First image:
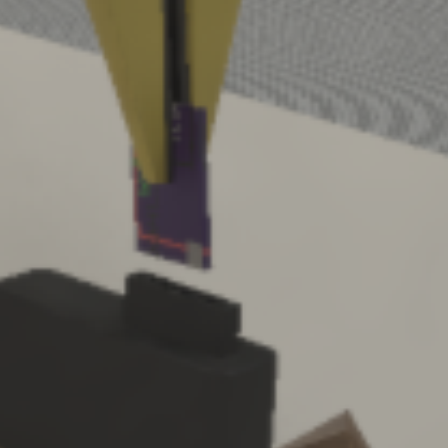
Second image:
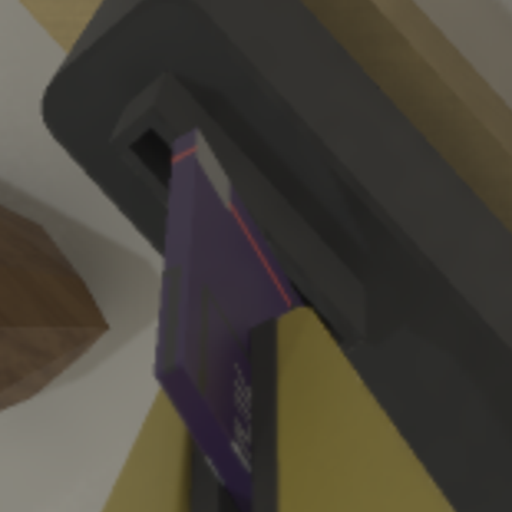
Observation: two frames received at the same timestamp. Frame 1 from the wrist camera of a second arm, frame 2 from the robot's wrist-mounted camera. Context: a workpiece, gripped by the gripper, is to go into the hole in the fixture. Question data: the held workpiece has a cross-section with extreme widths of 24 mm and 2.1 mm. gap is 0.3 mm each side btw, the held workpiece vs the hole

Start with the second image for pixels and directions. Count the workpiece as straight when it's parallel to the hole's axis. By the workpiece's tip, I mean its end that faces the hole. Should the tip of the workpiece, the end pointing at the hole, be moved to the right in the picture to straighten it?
Yes

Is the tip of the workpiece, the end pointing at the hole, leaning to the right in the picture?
No

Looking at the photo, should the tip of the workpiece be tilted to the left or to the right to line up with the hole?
To the right.

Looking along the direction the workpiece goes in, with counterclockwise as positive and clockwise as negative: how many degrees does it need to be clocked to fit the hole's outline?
14°

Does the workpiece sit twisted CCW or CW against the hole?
It sits twisted 14° CW.

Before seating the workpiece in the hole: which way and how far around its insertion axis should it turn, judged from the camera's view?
counterclockwise 14°

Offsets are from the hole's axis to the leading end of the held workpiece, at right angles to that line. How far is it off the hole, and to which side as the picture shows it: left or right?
1.9 mm to the right

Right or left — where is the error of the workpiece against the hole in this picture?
Right

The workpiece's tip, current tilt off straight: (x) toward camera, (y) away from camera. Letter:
x

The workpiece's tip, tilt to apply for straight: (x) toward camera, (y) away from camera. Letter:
y

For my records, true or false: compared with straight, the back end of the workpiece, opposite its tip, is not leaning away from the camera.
False

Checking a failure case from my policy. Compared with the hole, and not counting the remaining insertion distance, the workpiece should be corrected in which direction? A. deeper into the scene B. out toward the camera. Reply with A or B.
A

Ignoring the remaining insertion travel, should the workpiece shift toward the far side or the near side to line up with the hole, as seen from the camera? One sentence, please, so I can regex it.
It should shift toward the far side.

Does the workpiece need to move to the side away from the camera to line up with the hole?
Yes
